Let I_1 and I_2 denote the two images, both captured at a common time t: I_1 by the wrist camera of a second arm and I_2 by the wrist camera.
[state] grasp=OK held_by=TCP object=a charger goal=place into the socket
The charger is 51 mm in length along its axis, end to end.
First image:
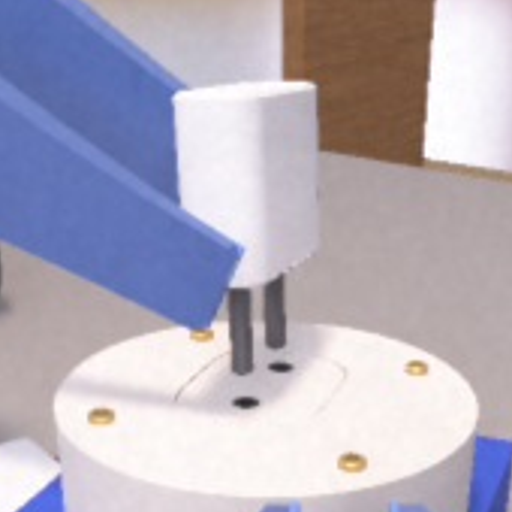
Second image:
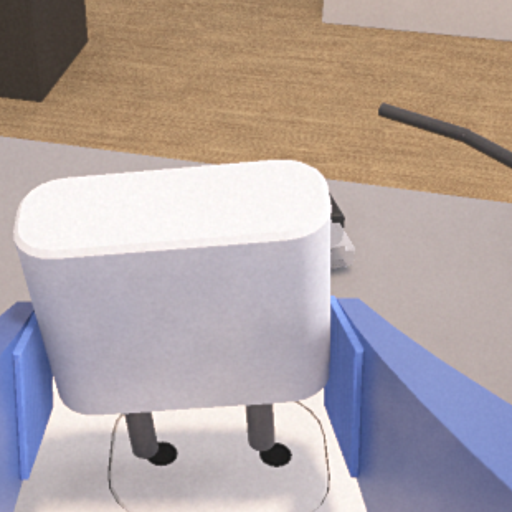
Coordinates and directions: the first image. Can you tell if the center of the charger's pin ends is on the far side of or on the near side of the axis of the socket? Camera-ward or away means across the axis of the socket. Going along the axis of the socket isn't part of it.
Far side
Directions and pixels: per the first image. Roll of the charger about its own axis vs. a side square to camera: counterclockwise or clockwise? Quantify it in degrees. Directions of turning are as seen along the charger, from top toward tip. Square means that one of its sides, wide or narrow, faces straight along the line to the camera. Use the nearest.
21° clockwise
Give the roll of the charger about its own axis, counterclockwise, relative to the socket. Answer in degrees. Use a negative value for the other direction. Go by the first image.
1
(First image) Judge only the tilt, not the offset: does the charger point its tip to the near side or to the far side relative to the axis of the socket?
Near side
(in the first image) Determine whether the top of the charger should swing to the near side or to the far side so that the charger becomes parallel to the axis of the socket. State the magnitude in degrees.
6° to the near side
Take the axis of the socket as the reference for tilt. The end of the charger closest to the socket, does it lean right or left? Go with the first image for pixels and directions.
It leans right.
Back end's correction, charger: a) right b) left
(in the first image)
a
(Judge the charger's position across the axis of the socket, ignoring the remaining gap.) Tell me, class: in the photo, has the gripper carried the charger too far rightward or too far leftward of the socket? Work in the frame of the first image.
It has carried it too far leftward.
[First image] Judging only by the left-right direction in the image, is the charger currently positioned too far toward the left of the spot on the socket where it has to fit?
Yes
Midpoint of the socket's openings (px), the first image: (264,384)
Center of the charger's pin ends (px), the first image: (259,359)
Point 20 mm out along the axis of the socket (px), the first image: (264,286)
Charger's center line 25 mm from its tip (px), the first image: (254,231)
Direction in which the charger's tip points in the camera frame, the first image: [0.01, 0.92, 0.40]
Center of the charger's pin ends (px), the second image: (203,446)
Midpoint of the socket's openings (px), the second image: (218,454)
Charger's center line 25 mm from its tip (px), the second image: (188,340)
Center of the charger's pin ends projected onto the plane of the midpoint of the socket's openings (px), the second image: (203,462)
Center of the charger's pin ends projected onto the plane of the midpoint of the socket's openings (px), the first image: (259,378)
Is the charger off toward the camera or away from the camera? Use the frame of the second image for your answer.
toward the camera
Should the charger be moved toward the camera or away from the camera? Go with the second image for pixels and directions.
away from the camera
